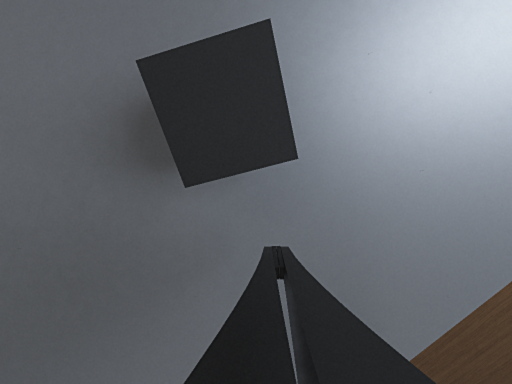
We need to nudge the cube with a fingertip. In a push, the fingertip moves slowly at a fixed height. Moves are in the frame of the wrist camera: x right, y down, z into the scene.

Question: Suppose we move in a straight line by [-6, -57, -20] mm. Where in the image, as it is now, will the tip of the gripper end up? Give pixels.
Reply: [266, 133]

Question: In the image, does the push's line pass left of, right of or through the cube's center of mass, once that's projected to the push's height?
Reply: Right of it

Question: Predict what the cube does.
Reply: It slides, and turns counterclockwise by about 15° (seen from above).
